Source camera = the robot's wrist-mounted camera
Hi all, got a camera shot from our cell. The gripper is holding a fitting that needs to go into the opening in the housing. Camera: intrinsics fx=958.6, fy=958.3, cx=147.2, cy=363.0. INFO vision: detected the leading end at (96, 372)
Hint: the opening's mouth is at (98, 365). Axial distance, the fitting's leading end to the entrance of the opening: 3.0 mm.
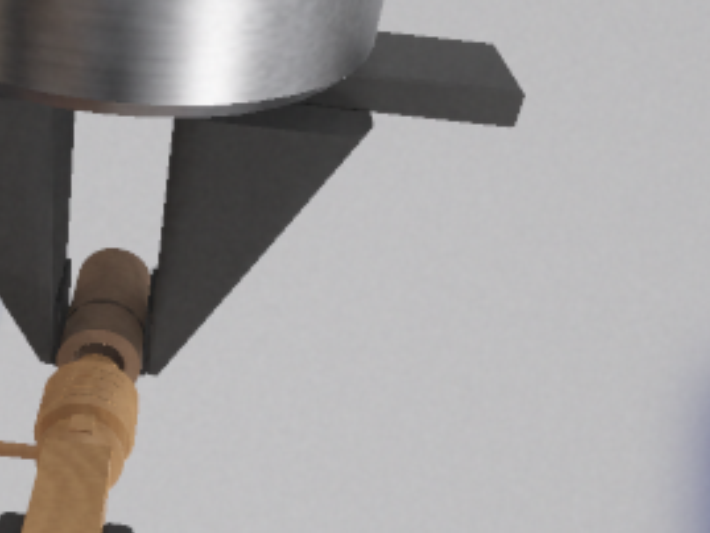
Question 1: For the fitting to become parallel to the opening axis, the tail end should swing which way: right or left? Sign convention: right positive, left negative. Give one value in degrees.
0

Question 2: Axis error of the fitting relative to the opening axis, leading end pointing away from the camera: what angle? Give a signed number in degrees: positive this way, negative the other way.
0

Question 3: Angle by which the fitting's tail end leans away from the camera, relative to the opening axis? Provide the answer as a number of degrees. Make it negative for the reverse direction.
0

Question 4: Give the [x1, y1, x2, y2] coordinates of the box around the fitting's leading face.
[74, 354, 118, 390]

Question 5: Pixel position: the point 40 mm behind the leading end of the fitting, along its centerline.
(68, 518)

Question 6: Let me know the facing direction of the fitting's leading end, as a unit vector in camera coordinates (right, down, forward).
[0.06, -0.55, 0.83]

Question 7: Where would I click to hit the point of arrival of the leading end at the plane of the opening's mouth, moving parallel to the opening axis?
(98, 363)
